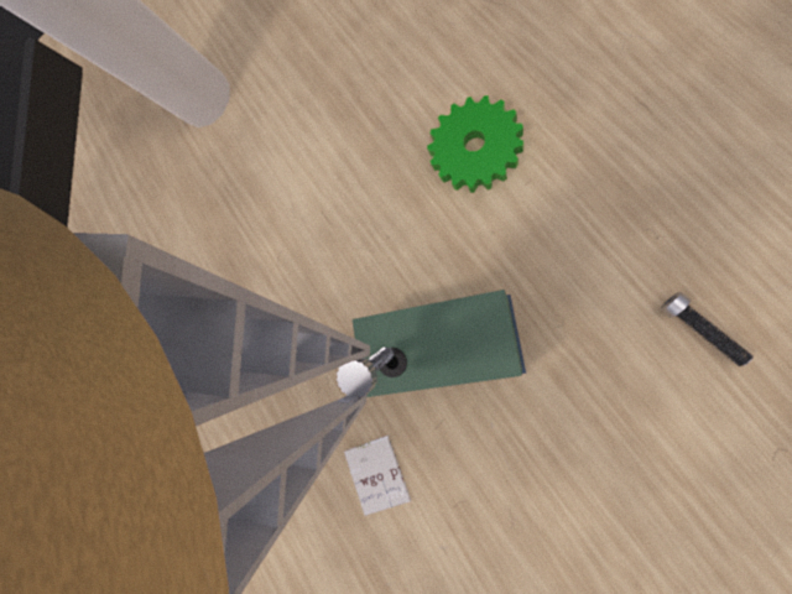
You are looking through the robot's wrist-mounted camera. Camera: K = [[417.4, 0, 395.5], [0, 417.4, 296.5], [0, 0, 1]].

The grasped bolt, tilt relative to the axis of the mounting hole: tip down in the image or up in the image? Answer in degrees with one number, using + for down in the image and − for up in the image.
-13

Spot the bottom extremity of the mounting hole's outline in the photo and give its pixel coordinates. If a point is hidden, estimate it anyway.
[392, 369]

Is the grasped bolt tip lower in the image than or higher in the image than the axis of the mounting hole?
higher

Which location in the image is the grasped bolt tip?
[387, 353]

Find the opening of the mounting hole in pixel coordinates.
[392, 362]

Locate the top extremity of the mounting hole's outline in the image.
[391, 355]

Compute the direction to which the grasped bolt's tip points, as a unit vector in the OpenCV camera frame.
[0.30, -0.13, 0.94]

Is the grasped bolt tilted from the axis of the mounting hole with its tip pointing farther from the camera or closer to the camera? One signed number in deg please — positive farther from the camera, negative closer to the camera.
-3

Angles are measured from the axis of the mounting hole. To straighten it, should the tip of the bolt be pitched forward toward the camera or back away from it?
The tip should be pitched back away from the camera.

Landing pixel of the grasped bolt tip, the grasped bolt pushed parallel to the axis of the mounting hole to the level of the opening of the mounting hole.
[392, 353]

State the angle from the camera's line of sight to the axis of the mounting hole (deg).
18

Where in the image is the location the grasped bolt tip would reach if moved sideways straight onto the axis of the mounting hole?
[387, 363]

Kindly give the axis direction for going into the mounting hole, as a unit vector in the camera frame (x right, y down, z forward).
[0.29, 0.10, 0.95]

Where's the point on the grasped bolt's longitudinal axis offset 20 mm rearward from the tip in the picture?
[371, 365]

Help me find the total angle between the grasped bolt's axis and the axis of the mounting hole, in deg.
13
